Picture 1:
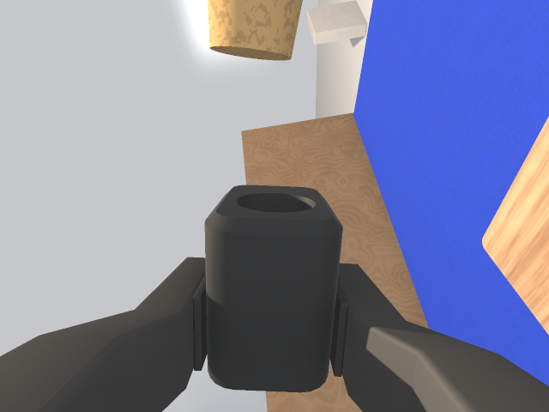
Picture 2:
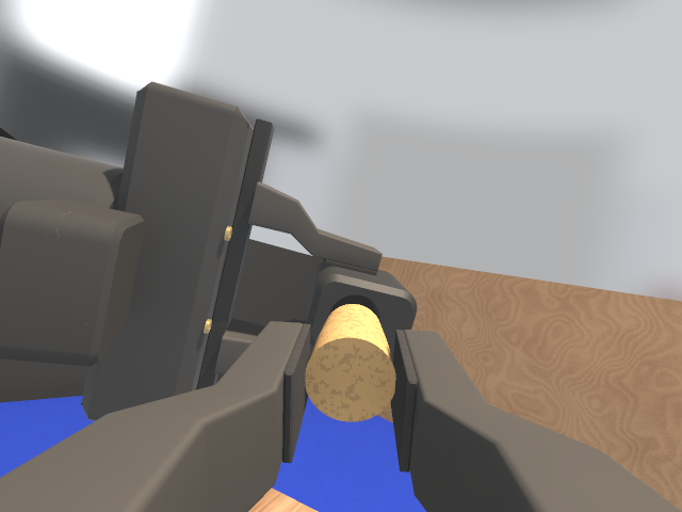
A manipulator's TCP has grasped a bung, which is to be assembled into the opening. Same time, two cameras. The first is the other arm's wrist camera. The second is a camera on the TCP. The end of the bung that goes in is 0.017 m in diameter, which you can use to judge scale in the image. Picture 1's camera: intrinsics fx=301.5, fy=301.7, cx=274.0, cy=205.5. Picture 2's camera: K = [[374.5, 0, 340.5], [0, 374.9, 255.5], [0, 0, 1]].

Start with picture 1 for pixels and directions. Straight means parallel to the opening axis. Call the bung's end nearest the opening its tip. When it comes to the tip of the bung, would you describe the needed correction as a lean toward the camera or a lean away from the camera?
Toward
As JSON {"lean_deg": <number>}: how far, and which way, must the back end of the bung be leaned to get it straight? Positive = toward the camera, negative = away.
{"lean_deg": -6}
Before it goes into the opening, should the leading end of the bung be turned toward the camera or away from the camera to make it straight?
toward
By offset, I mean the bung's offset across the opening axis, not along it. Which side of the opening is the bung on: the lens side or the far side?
the lens side
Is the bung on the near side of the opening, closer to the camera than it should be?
Yes
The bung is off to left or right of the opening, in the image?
Left
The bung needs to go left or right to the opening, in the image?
Right
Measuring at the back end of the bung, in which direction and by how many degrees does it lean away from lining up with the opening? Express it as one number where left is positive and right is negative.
-4°
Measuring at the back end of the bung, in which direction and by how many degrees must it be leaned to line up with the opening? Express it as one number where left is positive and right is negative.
+4°
